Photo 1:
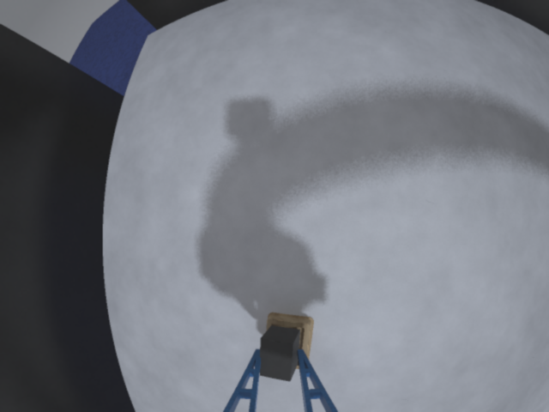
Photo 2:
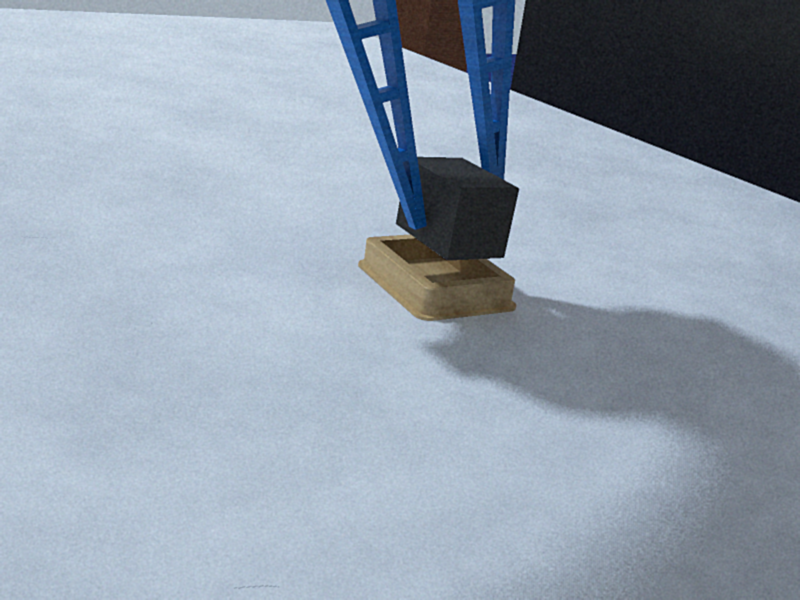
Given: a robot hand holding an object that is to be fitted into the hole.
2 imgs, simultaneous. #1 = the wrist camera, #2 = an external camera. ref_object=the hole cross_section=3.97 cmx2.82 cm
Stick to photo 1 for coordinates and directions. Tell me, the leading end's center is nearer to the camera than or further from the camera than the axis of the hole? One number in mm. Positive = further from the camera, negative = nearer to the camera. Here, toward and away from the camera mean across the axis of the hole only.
-4.8
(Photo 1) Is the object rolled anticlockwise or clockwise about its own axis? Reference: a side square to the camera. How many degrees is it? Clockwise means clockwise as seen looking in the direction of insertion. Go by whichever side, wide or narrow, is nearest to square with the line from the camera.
anticlockwise, 22 degrees
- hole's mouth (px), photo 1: (286, 345)
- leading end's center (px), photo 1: (284, 345)
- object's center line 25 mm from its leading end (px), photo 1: (275, 360)
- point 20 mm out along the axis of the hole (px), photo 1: (280, 357)
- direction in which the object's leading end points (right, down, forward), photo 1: [0.30, 0.11, 0.95]
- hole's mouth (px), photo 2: (438, 258)
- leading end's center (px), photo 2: (448, 241)
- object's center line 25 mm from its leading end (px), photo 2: (461, 173)
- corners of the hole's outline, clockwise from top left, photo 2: (379, 240), (444, 236), (501, 276), (432, 282)
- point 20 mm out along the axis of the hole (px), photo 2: (446, 205)
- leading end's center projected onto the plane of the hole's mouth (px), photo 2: (445, 263)
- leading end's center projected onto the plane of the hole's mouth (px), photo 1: (286, 341)
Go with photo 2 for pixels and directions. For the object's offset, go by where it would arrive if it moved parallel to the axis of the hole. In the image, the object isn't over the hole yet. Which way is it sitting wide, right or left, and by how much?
Right, 2.5 mm
